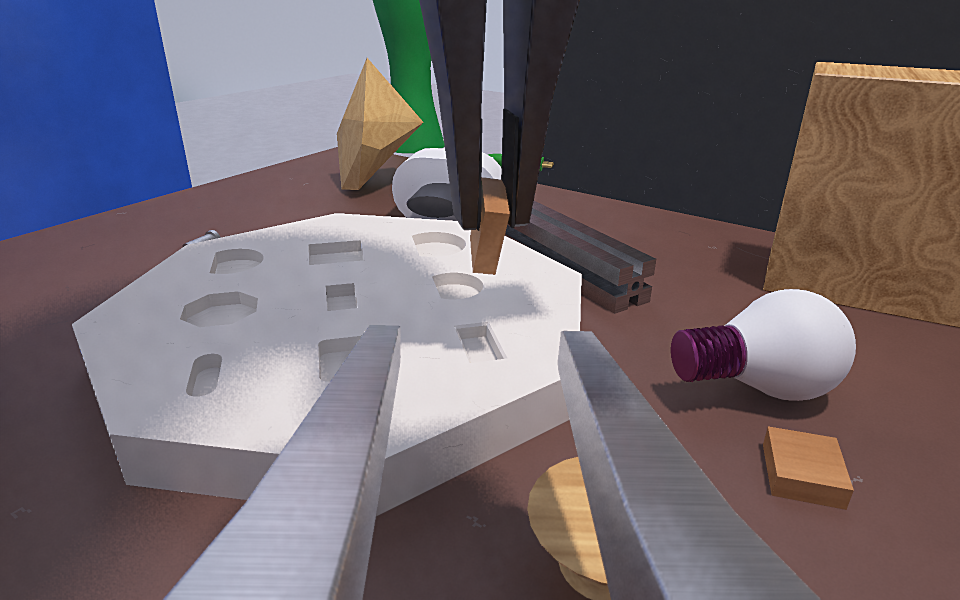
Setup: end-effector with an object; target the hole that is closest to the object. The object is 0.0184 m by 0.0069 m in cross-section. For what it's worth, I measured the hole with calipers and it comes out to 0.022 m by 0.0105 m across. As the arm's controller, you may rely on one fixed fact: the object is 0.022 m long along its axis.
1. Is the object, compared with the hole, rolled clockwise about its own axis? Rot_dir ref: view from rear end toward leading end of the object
Yes
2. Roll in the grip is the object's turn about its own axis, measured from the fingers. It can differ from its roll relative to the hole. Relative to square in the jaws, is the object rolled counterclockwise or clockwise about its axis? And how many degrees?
Clockwise, 10°
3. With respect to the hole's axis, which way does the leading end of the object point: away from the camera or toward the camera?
Away
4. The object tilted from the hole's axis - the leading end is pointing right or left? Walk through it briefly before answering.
Leading end at (482, 255)
20 mm back along its center line: (494, 199)
If it were straight, that would be at (483, 192)
The difference has a component of 10.9 px right
At about 3.46 px/mm, that's 10.9 / 3.46 = 3.2 mm
Its rear end leans asin(3.2 / 20) = 9° that way, so its leading end points left
Answer: Left
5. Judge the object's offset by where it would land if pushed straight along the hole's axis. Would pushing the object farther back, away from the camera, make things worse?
Yes
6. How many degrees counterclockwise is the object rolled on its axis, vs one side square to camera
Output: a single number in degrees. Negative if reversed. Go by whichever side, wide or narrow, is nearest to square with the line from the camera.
10
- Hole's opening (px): (479, 341)
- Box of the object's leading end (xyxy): [469, 236, 495, 275]
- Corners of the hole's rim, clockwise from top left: (456, 326), (486, 323), (504, 357), (471, 361)
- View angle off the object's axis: 54°
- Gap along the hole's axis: 29.6 mm
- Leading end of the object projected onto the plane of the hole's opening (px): (481, 338)
